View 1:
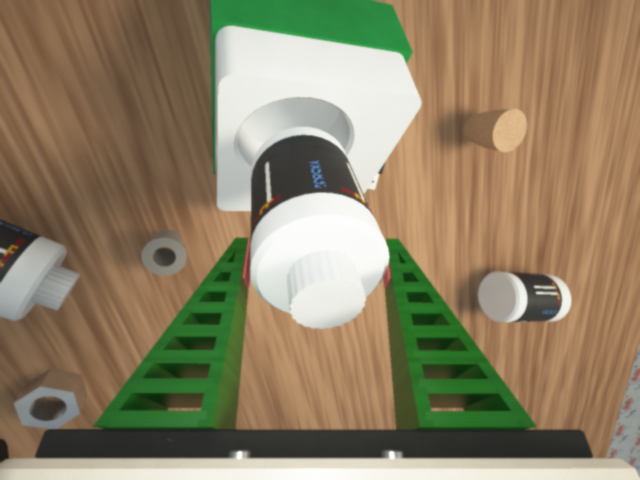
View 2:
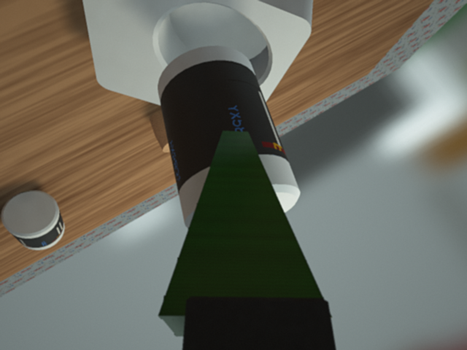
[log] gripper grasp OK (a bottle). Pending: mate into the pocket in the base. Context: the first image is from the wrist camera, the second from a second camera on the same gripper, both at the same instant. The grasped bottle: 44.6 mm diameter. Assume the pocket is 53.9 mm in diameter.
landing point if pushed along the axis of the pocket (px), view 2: (211, 57)
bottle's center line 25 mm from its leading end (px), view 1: (306, 202)
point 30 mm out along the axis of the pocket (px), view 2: (200, 107)
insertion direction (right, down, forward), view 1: [-0.17, -0.89, 0.43]
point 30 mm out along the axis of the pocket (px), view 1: (304, 198)
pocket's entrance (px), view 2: (212, 57)
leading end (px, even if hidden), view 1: (300, 172)
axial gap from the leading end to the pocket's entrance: 15.3 mm
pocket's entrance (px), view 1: (295, 146)
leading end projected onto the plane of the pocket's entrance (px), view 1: (295, 146)
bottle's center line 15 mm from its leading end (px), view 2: (213, 107)
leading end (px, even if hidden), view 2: (205, 82)

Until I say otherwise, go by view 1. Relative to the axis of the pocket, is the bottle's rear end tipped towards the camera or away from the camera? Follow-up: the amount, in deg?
23 deg towards
